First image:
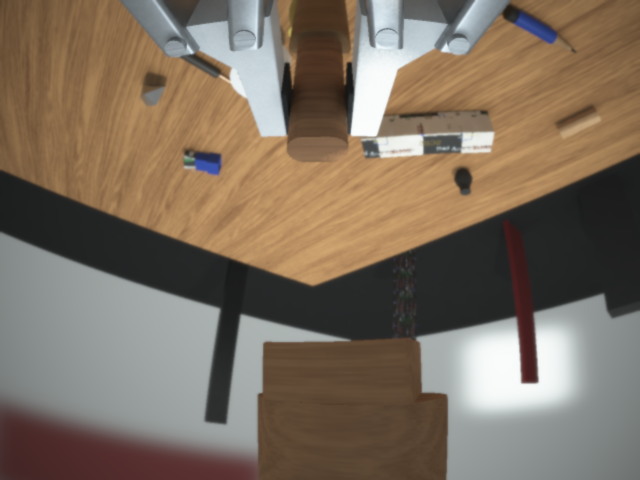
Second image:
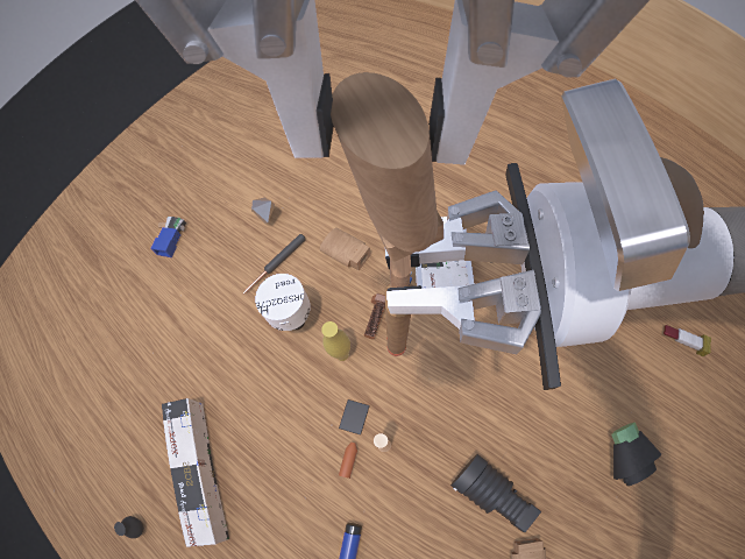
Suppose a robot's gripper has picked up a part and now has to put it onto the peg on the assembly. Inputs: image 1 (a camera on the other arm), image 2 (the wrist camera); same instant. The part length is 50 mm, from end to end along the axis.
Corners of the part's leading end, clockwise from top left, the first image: (259, 341), (410, 337), (421, 341), (305, 345)
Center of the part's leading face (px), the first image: (347, 343)
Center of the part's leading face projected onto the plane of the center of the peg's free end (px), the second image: (400, 274)
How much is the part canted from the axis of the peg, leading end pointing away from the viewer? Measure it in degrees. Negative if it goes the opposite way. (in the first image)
-8
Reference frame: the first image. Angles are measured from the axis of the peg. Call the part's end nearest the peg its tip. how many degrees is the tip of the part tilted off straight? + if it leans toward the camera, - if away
+8°
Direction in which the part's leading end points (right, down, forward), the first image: [0.00, -0.95, 0.32]
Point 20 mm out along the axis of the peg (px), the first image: (316, 220)
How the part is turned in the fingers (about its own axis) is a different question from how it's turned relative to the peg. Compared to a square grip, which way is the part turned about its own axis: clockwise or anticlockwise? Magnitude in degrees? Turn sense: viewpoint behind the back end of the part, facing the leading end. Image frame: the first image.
Anticlockwise, 25 degrees
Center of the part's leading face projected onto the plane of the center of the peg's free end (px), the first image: (341, 150)
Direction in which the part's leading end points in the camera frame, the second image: [0.17, 0.35, 0.92]
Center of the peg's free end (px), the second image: (400, 262)
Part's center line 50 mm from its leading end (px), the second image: (376, 115)
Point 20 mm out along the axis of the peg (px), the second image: (401, 241)
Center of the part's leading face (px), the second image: (403, 220)
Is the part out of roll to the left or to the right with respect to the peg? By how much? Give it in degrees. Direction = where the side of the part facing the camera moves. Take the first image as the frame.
Left, 21 degrees
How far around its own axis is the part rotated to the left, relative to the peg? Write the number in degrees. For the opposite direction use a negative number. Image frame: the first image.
21
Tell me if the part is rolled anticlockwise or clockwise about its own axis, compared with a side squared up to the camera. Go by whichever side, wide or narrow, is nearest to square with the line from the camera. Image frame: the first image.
Anticlockwise
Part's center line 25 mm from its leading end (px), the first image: (347, 475)
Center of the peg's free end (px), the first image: (317, 149)
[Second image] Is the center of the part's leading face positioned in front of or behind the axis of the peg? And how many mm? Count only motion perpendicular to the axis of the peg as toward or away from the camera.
In front, 5.9 mm
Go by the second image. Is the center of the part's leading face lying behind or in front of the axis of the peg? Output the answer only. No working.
In front
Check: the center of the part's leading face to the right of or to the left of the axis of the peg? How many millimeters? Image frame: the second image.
Right, 0.4 mm
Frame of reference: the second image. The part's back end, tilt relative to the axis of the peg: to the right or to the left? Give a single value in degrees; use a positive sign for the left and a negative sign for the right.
8
